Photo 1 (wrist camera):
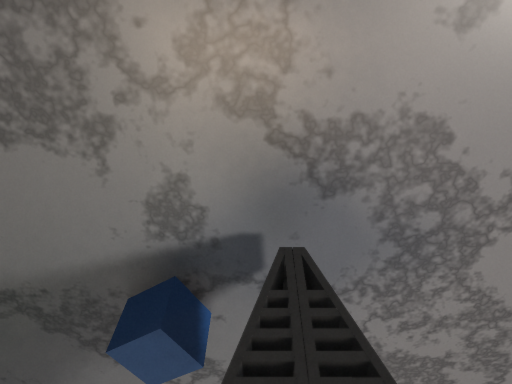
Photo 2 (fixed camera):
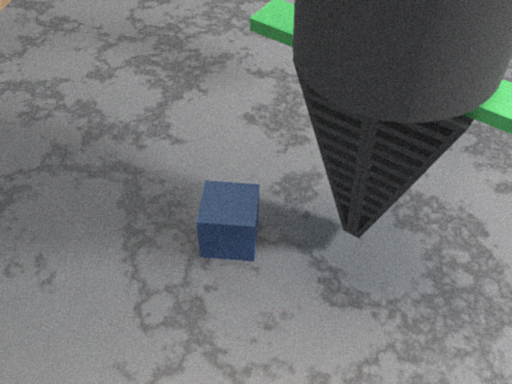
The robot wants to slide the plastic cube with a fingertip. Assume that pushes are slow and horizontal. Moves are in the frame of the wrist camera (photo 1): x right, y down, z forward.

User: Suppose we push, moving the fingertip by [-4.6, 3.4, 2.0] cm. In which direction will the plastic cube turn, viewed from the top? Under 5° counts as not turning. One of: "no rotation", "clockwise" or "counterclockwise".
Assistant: clockwise
